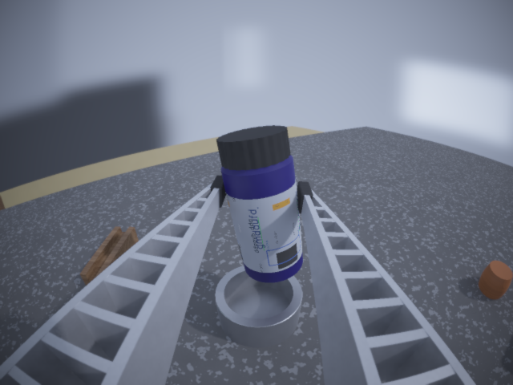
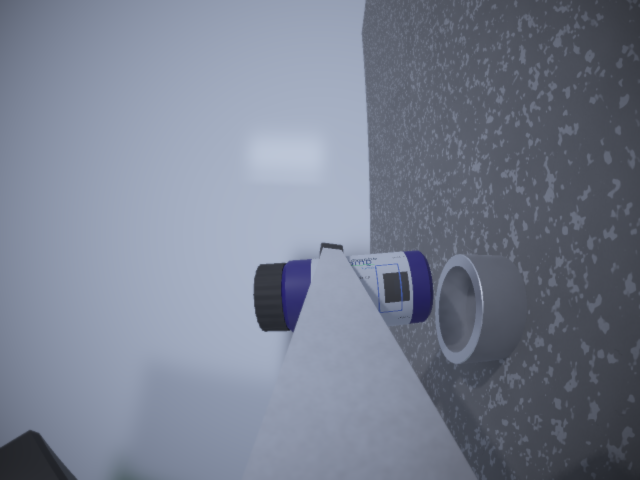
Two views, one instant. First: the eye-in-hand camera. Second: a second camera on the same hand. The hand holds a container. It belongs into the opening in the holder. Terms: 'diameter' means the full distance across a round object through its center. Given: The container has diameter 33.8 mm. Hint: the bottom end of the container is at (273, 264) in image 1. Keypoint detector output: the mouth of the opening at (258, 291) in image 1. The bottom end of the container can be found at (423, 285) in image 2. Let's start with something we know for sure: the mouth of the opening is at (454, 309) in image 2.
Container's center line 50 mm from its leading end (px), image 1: (260, 185)
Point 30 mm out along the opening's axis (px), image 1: (257, 253)
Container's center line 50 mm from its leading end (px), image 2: (317, 295)
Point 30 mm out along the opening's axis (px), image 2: (395, 309)
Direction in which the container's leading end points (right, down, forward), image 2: [1.00, -0.08, -0.06]
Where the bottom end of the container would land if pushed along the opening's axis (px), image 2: (454, 286)
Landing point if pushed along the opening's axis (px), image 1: (273, 283)

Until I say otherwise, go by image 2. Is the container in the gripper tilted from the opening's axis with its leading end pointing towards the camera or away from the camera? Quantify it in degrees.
Towards, 4.4°

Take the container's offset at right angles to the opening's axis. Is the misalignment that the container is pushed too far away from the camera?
Yes

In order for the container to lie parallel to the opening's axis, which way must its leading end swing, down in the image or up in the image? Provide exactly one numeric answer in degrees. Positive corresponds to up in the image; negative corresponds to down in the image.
-6.8
